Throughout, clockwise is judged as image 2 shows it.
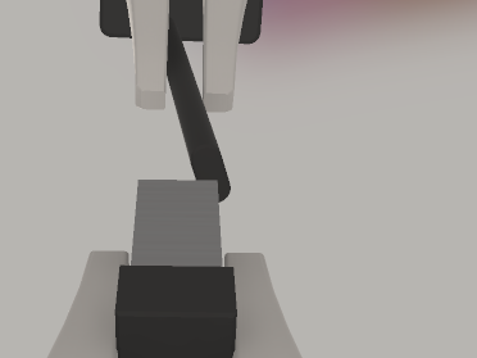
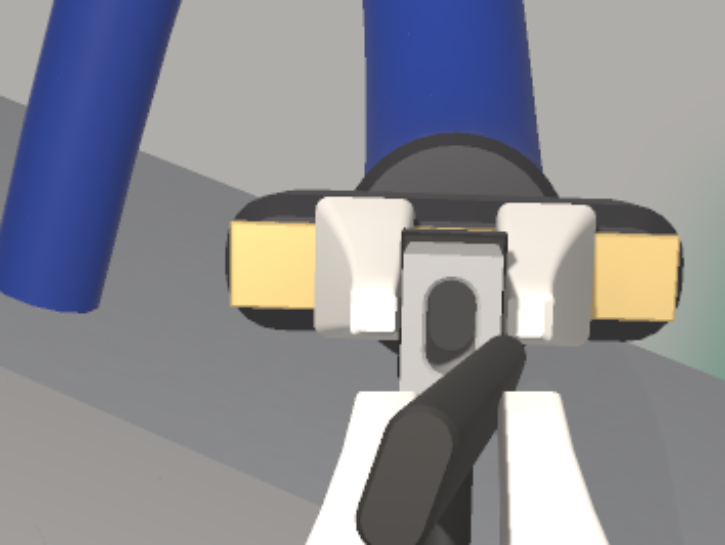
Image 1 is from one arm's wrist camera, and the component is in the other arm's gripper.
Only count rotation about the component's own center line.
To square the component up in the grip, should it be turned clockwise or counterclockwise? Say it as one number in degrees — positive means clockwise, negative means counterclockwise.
-19.5

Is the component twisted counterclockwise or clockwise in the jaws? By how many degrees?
Clockwise, 19.5°

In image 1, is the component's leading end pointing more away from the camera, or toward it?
Toward
